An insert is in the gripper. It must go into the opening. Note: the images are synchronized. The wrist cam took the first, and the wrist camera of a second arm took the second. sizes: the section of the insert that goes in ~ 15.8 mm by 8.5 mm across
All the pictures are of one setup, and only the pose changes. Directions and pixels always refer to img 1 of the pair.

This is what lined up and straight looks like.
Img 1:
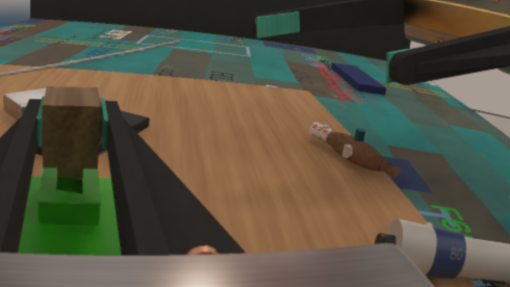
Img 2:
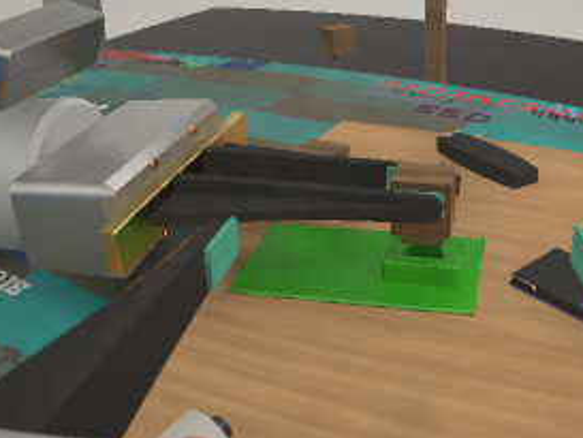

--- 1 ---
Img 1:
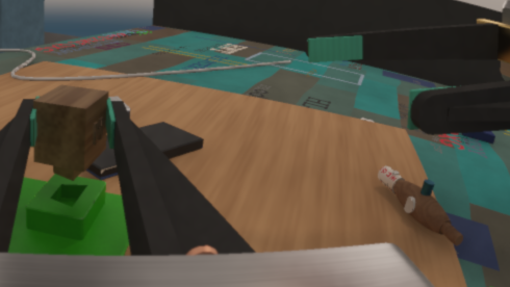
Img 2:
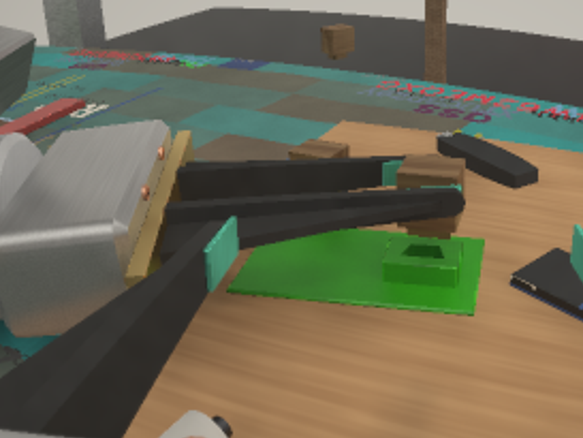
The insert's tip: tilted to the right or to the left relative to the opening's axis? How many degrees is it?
0 degrees
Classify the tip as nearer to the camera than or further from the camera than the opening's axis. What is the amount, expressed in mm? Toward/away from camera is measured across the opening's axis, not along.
2.4 mm further
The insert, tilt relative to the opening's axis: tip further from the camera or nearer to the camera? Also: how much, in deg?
0 degrees
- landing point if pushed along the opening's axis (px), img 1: [70, 190]
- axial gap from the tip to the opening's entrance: 7.9 mm
